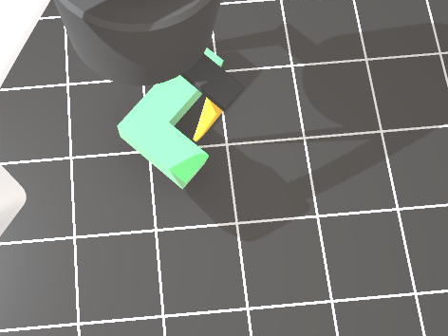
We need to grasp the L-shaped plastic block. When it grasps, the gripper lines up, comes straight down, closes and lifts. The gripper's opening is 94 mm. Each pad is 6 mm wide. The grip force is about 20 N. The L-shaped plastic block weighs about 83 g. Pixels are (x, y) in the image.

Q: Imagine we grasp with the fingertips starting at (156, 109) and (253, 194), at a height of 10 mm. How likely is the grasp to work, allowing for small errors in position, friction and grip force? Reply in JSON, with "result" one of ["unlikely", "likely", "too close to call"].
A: {"result": "unlikely"}
